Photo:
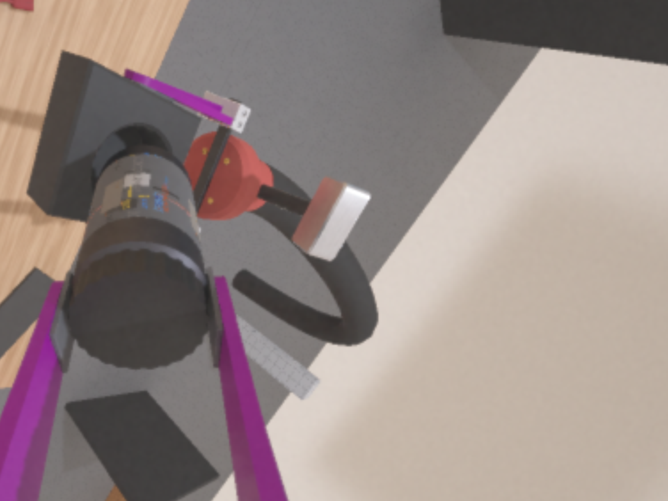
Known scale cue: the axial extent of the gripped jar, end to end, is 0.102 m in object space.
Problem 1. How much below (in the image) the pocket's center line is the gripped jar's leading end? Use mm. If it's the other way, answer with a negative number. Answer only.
4.1
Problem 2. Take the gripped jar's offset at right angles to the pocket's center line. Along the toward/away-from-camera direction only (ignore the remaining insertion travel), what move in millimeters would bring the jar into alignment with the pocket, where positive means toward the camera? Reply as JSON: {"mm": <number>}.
{"mm": -3.1}
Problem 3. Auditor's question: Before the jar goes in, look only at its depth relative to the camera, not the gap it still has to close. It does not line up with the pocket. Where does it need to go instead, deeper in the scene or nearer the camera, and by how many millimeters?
Deeper in the scene, 3.1 mm
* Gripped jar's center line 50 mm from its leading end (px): (142, 242)
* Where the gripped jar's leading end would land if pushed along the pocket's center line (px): (127, 179)
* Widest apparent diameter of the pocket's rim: 94 px
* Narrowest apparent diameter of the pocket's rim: 76 px
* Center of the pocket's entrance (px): (134, 175)
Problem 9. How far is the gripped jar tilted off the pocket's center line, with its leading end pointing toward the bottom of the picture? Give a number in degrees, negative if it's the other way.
-22
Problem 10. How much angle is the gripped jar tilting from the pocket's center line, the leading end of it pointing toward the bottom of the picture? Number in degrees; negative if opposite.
-22
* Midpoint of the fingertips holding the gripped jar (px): (141, 288)
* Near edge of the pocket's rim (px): (99, 152)
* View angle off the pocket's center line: 36 degrees
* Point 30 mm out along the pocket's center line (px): (163, 193)
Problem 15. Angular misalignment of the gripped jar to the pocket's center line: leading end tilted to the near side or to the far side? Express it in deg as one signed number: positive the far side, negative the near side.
25
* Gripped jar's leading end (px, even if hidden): (144, 191)
